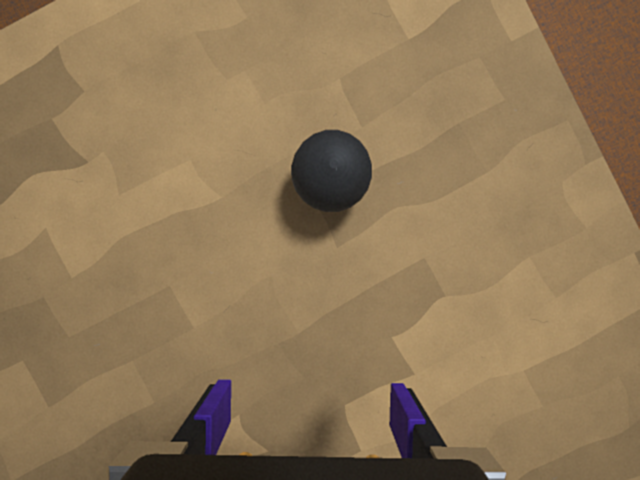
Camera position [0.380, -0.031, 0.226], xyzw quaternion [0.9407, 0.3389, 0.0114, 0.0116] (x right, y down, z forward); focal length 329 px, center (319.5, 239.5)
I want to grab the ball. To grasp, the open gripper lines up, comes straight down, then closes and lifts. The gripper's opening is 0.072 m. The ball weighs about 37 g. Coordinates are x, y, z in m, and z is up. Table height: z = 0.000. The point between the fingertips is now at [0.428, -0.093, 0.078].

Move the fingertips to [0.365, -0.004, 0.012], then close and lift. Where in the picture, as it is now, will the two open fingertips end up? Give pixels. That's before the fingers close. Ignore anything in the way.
[268, 181] and [380, 184]

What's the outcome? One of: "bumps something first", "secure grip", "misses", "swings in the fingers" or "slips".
secure grip

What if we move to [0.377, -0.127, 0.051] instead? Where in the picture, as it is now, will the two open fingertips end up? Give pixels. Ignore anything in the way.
[128, 362] and [263, 365]

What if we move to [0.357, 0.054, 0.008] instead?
[316, 105] and [426, 109]

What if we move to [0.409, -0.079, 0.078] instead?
[218, 351] and [377, 355]

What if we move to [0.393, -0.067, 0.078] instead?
[206, 306] and [366, 310]

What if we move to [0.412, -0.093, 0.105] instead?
[177, 410] and [371, 414]

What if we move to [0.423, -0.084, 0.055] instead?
[246, 357] and [383, 360]

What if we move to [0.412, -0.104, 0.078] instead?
[188, 396] and [346, 399]
